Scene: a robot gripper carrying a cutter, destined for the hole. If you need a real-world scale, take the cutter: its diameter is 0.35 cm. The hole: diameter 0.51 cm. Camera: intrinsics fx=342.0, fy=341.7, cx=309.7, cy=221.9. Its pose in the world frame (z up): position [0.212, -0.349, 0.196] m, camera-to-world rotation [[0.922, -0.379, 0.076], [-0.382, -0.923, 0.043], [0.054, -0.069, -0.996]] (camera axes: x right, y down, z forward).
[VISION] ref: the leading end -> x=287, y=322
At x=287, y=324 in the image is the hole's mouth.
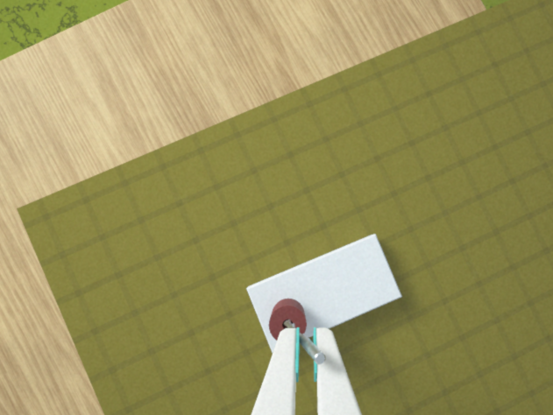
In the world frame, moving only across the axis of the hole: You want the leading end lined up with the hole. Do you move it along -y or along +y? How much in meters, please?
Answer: -y, 0.0024 m
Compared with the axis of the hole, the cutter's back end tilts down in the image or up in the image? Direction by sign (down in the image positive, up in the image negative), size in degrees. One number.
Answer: 0
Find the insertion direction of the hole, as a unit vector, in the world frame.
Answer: [0.00, 0.00, -1.00]
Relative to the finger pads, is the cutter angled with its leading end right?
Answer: no
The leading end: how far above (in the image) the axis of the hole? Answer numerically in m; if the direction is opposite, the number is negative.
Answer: 0.0026
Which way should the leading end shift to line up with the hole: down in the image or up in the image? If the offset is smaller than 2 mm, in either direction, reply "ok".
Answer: down
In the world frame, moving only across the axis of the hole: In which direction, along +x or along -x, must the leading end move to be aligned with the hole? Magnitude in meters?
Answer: -x, 0.0010 m
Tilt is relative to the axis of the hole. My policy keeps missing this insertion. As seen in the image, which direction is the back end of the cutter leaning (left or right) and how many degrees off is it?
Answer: Right, 11 degrees
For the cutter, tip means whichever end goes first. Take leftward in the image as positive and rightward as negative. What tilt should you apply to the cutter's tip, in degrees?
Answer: -11°
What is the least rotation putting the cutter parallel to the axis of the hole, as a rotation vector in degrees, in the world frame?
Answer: [-4, -11, 0]
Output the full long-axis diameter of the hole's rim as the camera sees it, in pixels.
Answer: 11 px
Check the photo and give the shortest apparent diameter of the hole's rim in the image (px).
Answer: 11 px
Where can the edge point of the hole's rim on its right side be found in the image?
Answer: x=293, y=324
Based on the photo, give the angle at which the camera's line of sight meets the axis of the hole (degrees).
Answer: 13°
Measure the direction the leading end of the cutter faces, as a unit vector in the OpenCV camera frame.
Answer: [-0.25, 0.07, 0.97]
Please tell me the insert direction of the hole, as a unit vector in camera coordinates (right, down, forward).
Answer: [-0.05, 0.07, 1.00]
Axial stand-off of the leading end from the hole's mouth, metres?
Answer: Unclear from nearly end-on: about 0.0000 to 0.0150 m. A side view would settle it.
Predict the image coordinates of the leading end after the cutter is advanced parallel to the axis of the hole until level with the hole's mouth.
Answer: x=287, y=319
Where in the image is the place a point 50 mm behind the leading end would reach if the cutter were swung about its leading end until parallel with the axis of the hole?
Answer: x=285, y=358
